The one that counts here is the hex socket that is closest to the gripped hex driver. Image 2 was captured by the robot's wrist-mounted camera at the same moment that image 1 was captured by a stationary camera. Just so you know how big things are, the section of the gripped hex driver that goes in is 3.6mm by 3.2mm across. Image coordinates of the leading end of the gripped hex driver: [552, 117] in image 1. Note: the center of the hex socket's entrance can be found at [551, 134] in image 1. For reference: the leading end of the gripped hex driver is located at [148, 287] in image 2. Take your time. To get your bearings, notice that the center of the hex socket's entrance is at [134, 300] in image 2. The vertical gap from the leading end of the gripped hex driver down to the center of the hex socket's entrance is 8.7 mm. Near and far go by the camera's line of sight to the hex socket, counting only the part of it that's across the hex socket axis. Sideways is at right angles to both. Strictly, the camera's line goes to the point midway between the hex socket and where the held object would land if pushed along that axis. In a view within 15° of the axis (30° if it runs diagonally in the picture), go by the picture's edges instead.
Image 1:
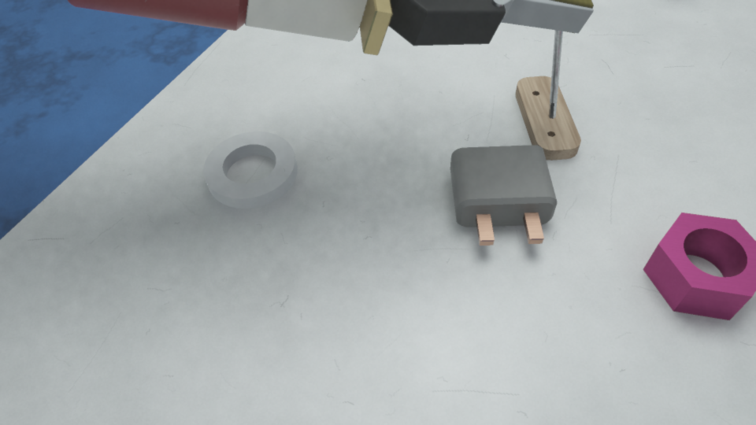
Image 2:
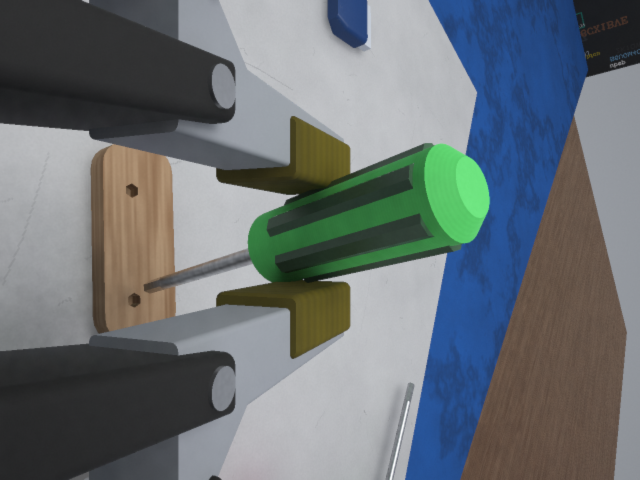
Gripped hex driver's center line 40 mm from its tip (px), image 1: [557, 47]
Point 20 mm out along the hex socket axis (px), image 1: [559, 104]
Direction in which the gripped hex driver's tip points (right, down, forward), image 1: [0.15, 0.69, 0.70]
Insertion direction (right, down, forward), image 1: [0.04, 0.62, 0.79]
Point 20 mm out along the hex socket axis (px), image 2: [173, 299]
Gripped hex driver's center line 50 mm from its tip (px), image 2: [252, 255]
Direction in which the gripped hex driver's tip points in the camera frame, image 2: [-0.69, 0.21, 0.70]
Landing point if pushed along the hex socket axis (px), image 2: [132, 288]
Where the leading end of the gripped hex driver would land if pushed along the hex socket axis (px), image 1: [548, 129]
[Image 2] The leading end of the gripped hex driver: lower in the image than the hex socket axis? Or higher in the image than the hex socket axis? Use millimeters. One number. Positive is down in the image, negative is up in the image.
-3.6
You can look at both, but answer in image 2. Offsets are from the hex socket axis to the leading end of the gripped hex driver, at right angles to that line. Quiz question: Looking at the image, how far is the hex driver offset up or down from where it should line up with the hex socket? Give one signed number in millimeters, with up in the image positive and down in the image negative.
+3.6 mm
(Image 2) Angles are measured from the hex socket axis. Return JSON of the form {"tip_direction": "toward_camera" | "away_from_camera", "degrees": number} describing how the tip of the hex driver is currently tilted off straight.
{"tip_direction": "away_from_camera", "degrees": 6}
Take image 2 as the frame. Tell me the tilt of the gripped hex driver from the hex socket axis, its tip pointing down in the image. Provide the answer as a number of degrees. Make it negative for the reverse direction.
7
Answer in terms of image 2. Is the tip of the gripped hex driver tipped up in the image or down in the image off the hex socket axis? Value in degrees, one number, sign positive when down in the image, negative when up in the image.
7
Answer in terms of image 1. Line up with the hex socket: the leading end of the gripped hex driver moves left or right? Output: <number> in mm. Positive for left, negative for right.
-1.9
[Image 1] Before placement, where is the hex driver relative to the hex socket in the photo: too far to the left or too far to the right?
It's too far to the left.
